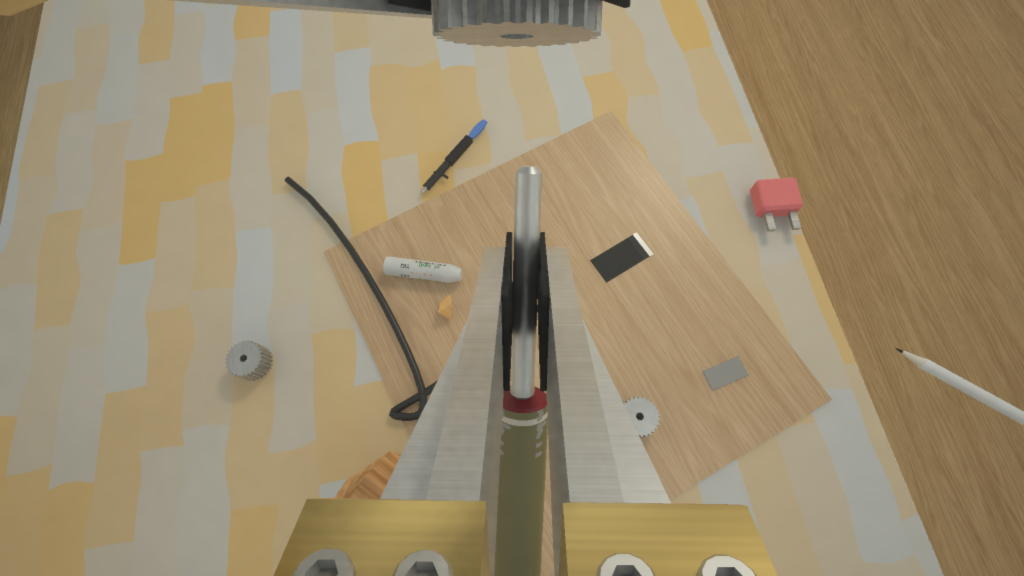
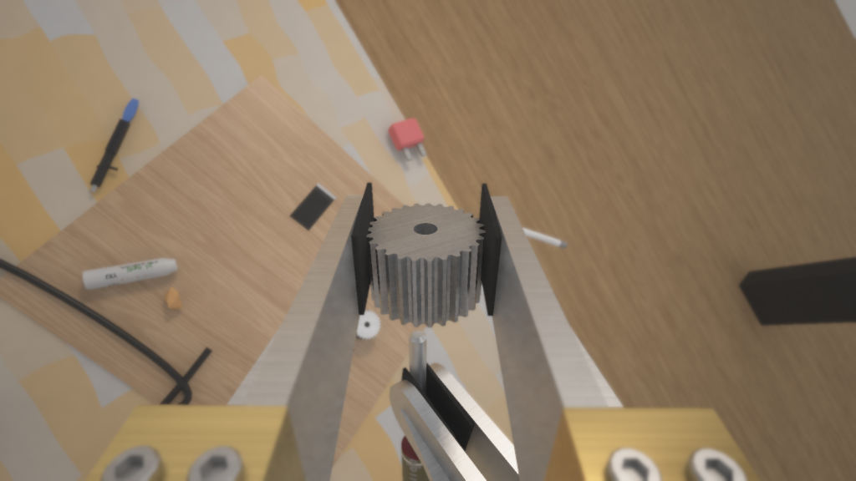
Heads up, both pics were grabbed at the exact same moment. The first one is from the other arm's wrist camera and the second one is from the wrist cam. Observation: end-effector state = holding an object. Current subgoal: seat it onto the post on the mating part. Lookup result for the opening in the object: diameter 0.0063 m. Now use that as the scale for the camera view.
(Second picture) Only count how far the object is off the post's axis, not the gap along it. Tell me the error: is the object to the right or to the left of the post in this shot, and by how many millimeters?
To the right, 2.6 millimeters
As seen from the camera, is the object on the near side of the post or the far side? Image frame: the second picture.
near
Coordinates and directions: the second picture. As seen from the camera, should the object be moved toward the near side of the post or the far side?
far
